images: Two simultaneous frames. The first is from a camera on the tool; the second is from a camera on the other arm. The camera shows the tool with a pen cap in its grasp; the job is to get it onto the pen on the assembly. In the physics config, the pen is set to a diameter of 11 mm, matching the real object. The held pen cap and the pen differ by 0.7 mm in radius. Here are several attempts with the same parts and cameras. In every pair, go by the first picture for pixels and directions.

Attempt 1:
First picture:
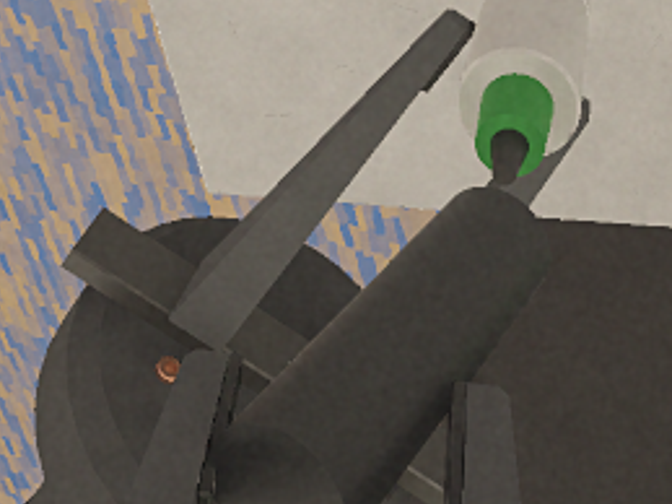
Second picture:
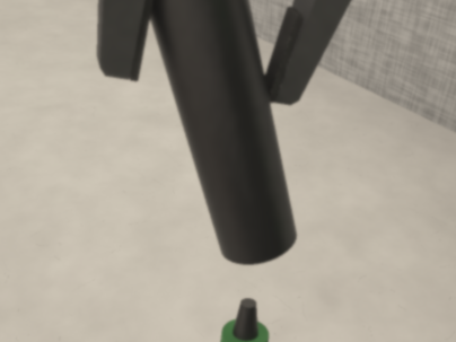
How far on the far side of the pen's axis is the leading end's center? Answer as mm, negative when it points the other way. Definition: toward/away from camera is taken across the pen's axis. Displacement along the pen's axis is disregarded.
0.5
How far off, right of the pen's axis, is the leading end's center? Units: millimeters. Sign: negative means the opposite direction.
0.6
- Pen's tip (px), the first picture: (503,174)
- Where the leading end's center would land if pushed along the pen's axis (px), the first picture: (507,178)
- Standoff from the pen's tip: 14.1 mm

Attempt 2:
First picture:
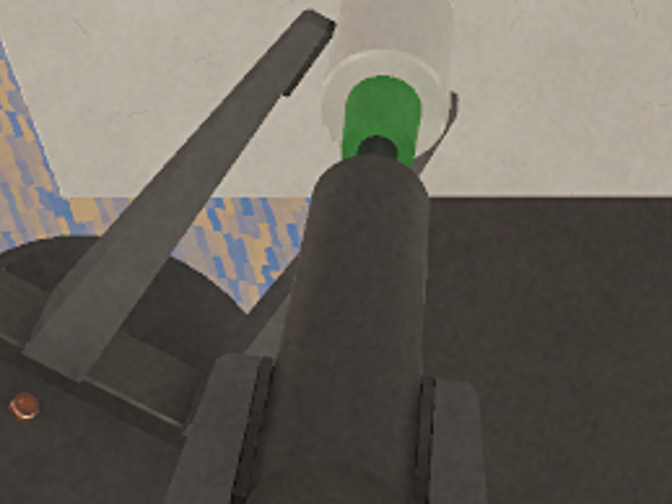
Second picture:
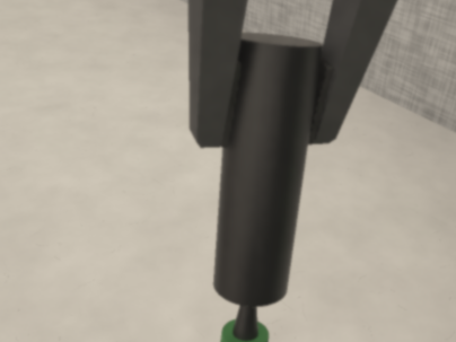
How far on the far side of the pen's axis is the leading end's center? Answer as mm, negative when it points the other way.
0.0
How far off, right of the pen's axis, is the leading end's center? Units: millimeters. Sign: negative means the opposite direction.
0.0
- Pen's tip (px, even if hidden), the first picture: (373,185)
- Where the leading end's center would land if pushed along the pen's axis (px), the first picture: (373,185)
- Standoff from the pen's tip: 4.0 mm

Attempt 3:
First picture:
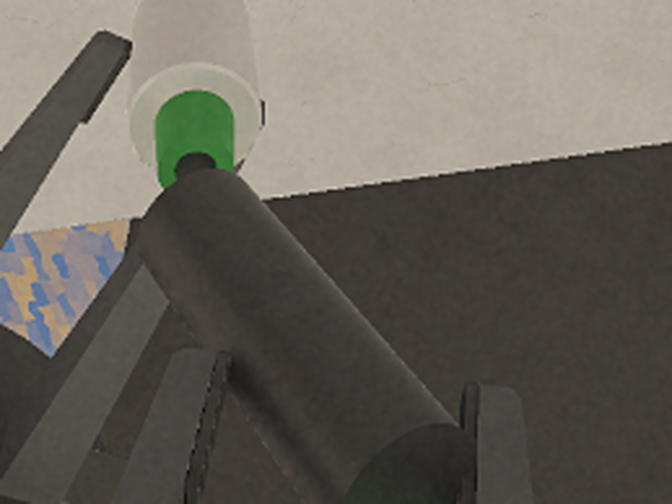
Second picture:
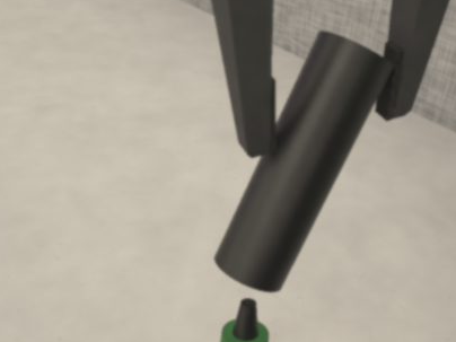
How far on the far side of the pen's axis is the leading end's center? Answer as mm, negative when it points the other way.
-1.5
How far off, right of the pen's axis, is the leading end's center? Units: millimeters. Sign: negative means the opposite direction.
-0.1
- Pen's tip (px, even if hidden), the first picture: (196,203)
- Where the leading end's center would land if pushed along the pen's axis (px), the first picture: (195,193)
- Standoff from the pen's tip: 6.1 mm
